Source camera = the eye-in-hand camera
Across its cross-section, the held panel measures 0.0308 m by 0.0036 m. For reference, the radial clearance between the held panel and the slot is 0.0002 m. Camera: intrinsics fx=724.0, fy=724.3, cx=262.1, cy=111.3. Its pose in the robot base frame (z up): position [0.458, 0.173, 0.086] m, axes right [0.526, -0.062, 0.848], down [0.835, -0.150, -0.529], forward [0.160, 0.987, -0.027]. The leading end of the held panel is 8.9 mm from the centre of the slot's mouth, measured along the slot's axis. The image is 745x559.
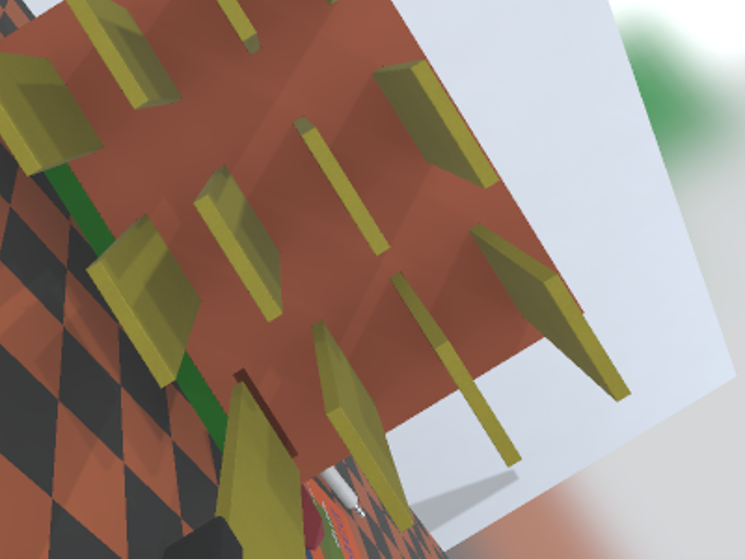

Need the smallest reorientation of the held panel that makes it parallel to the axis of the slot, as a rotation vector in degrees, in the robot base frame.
[0, 0, 0]
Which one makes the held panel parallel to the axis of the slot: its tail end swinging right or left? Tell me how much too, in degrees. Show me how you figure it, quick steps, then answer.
Tip at (265,428)
50 mm back along its center line: (263,536)
If it were straight, that would be at (263,535)
The difference has a component of 0.0 px right
At about 4.57 px/mm, that's 0.0 / 4.57 = 0.0 mm
Its tail end leans asin(0.0 / 50) = 0° that way
Final answer: 0°
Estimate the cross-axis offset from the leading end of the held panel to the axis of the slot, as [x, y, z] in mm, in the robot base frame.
[0.0, 0.0, -0.1]
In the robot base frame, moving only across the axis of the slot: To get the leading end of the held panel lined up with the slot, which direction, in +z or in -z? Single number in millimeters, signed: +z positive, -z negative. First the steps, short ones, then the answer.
Move right ≈ -0.1 mm, along [0.54, -0.08, 0.84]
Move away from the camera ≈ 0.0 mm, along [0.83, -0.12, -0.54]
z: -0.1 × 0.84 + 0.0 × -0.54 = -0.1 mm
Final answer: -0.1
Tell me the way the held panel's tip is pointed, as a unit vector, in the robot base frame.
[0.14, 0.99, 0.00]
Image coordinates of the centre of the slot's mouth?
(265,414)
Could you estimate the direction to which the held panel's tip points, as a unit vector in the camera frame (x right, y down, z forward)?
[0.01, -0.03, 1.00]
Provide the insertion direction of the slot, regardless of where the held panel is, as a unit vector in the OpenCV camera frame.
[0.01, -0.03, 1.00]
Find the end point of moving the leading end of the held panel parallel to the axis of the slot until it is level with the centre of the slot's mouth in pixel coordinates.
(265,414)
